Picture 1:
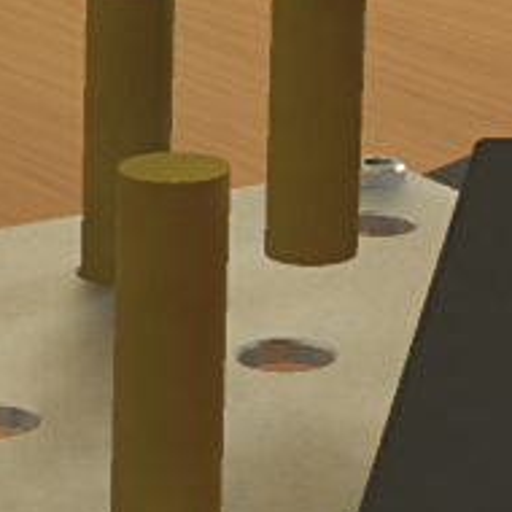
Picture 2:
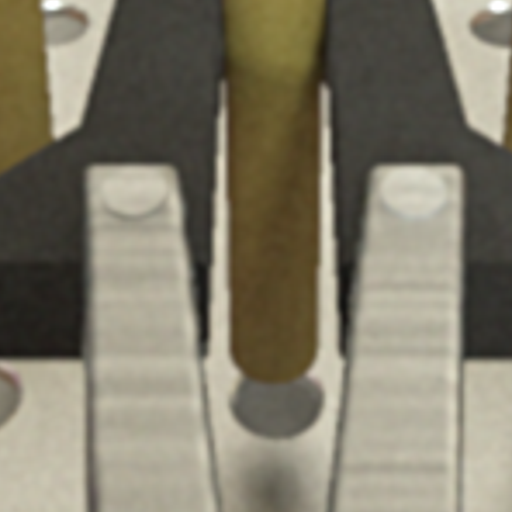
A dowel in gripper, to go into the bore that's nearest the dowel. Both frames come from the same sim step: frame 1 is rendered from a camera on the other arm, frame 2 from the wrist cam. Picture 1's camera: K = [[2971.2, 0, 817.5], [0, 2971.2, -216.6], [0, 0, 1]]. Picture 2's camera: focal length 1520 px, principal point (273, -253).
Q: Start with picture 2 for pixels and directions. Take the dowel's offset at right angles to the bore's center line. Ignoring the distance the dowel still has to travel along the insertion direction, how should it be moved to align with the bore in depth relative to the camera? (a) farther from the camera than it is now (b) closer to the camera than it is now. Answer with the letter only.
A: a
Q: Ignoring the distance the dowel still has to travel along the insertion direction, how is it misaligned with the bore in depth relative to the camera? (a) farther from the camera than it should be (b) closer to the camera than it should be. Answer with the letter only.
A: b
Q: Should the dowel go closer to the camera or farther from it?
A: Farther
